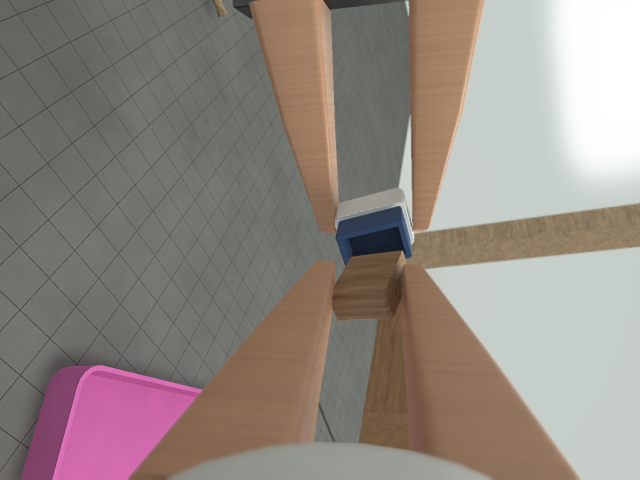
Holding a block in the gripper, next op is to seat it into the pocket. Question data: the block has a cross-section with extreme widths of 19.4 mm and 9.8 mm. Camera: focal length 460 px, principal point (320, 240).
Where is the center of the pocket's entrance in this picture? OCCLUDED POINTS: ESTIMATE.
(373, 246)
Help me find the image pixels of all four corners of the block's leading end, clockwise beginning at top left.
(355, 257), (401, 251), (407, 271), (361, 275)
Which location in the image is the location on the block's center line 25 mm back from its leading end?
(359, 307)
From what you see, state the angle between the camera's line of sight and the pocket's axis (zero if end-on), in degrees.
27°
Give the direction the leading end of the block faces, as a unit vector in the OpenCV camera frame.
[0.37, -0.49, 0.79]
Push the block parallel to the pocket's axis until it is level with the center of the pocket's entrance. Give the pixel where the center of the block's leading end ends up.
(380, 251)
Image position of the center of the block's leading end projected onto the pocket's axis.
(373, 259)
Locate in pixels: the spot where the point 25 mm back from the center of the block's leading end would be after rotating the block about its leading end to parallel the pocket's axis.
(381, 304)
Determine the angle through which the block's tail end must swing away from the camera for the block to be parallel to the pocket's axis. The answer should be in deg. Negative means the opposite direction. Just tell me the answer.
-4
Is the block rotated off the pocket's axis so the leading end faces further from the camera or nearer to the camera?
Nearer
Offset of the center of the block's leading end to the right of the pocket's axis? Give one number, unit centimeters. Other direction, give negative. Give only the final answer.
0.26
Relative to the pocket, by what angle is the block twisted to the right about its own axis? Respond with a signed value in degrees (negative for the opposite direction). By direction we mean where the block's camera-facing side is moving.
-2
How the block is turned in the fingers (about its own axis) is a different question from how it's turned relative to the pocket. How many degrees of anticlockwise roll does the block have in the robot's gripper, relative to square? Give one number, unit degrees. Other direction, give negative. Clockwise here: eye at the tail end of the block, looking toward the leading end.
20
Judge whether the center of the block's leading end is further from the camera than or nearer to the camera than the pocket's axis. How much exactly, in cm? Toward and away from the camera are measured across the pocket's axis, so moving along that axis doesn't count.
Further, 0.20 cm
